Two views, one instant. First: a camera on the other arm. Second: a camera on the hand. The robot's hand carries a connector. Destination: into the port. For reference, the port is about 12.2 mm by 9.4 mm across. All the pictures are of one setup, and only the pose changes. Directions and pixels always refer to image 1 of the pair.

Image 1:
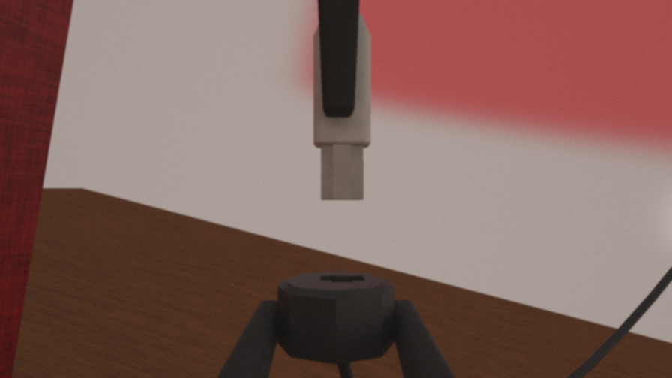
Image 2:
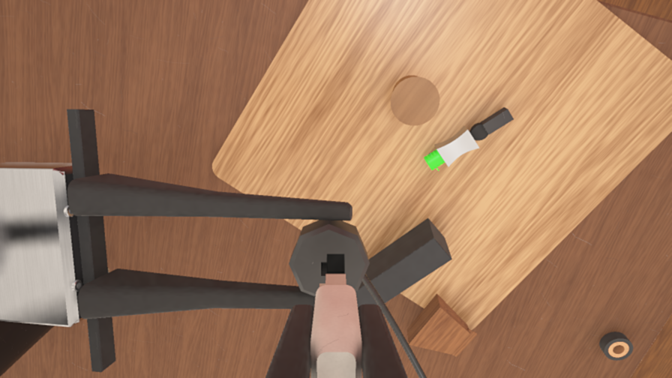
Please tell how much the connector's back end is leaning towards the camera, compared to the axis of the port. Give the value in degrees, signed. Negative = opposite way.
0

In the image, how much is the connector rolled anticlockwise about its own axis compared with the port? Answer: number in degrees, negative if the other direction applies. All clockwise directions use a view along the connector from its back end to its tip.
0

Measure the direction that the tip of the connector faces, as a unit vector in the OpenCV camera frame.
[0.00, 1.00, -0.02]

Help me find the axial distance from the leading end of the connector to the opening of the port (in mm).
21.6 mm

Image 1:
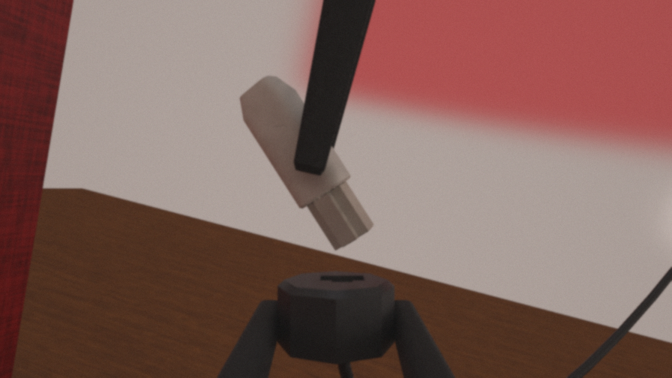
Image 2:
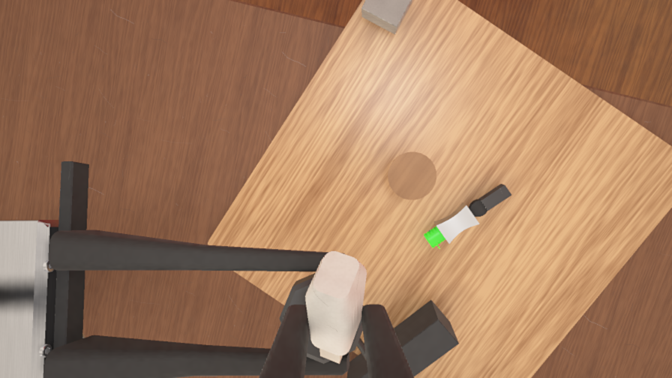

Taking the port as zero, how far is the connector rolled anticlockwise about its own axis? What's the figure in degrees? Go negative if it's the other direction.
-22

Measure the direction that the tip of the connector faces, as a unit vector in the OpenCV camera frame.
[0.54, 0.84, -0.02]

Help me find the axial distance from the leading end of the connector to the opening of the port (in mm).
10.9 mm

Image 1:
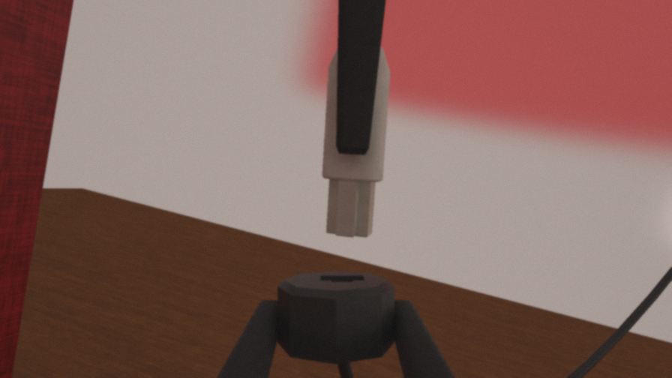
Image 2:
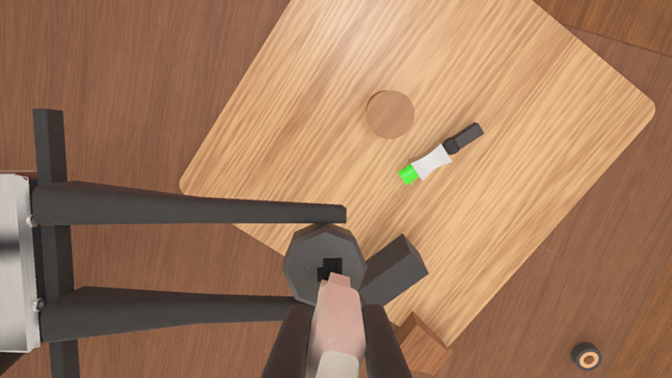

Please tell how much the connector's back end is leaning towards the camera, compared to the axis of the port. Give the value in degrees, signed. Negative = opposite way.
5

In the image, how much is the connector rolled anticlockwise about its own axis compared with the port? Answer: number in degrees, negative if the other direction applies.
-15

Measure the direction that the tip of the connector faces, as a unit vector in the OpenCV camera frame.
[-0.06, 1.00, 0.07]

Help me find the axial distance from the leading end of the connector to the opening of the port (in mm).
12.3 mm

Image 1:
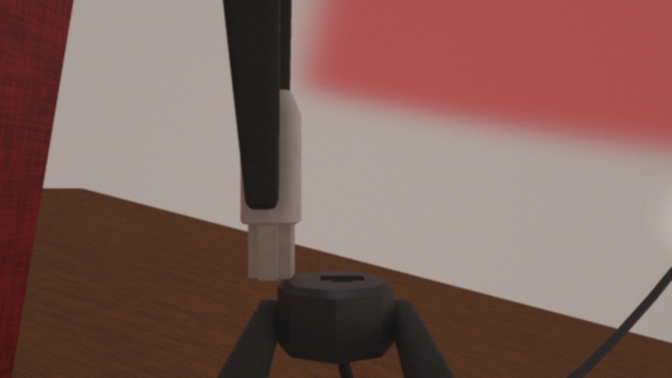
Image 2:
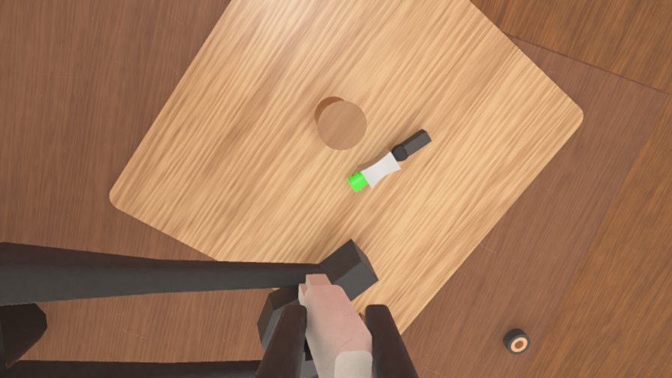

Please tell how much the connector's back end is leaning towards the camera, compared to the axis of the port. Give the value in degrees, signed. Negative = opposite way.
3

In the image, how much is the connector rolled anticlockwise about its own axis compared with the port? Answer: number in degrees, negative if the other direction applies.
-4

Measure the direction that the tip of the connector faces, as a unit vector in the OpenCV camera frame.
[0.00, 1.00, 0.02]

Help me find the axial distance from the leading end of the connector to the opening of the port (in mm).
0.4 mm
